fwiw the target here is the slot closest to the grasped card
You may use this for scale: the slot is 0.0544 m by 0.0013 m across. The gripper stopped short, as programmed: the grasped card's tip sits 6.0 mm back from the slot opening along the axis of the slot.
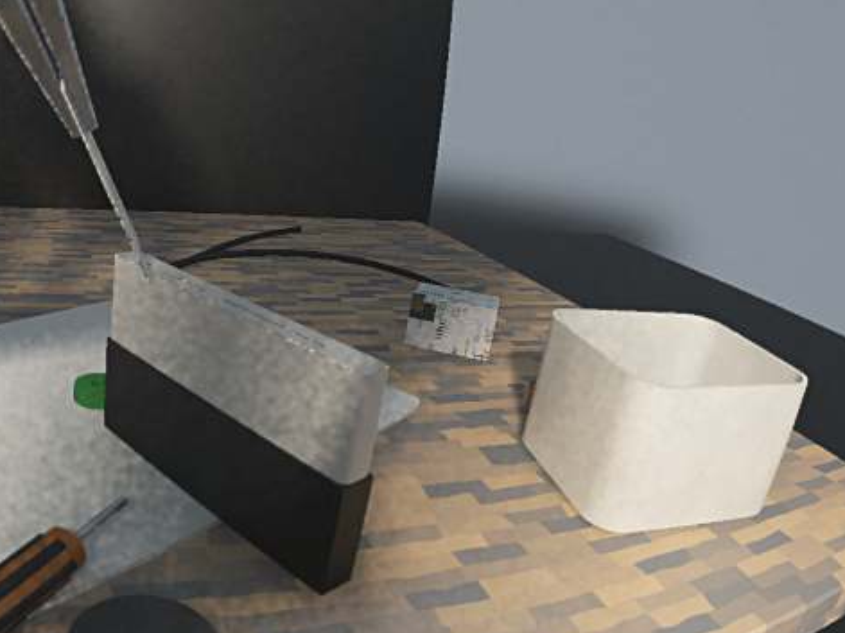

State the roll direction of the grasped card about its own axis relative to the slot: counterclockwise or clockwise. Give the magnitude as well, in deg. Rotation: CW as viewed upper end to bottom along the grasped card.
27 degrees clockwise

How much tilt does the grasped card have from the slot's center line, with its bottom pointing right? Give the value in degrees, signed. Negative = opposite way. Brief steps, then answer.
Bottom at [142, 258]
50 mm back along its center line: [96, 155]
If it were straight, that would be at [149, 140]
The difference has a component of 51.2 px left
At about 2.51 px/mm, that's 51.2 / 2.51 = 20.4 mm
Its upper end leans asin(20.4 / 50) = 24° that way, so its bottom points right
So: 24

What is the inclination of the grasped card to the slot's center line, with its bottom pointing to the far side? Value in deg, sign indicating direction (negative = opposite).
15
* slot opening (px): [166, 272]
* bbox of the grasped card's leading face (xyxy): [133, 233, 152, 288]
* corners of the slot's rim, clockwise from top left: [132, 256], [134, 256], [205, 289], [202, 290]
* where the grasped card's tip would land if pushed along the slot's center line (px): [141, 272]
